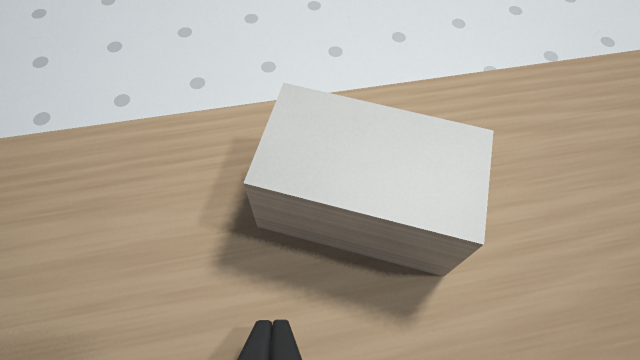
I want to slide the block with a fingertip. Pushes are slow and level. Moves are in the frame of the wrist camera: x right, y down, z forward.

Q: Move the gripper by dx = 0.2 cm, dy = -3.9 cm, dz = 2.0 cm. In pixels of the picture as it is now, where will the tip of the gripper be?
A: [284, 195]

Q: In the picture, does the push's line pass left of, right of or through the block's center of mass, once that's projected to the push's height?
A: Left of it

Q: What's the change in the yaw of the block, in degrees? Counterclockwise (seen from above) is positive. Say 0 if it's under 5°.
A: -16

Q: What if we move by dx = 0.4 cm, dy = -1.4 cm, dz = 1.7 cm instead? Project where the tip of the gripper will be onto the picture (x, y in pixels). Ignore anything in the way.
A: [289, 268]

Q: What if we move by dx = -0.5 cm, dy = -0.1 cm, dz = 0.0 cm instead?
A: [256, 325]
